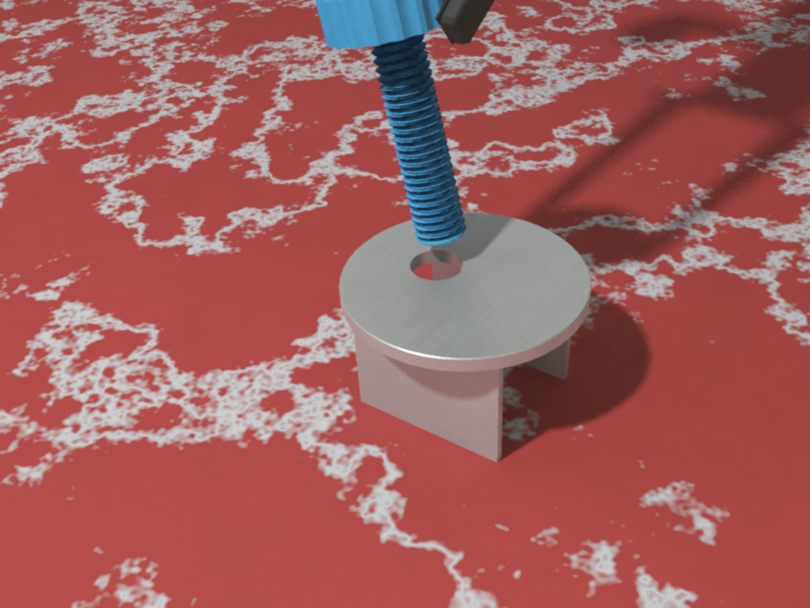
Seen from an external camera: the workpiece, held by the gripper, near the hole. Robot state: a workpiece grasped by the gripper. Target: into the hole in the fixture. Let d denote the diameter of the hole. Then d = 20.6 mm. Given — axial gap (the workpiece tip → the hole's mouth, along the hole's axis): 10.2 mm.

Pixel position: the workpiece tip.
(441, 234)
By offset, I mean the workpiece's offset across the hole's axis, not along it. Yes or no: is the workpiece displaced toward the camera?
No
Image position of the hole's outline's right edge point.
(463, 264)
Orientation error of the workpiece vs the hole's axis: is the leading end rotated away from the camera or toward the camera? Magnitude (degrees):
9.0° toward
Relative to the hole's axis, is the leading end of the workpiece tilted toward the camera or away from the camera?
Toward
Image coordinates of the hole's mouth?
(436, 264)
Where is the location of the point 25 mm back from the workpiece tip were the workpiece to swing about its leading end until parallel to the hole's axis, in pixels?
(440, 177)
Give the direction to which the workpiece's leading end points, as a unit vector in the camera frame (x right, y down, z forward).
[0.23, 0.86, 0.45]
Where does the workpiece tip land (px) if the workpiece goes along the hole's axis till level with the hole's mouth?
(442, 256)
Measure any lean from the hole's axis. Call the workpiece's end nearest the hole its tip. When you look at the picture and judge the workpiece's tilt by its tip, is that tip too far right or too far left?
The tip is too far right.
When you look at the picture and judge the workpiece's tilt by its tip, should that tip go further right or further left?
The tip should go further left.
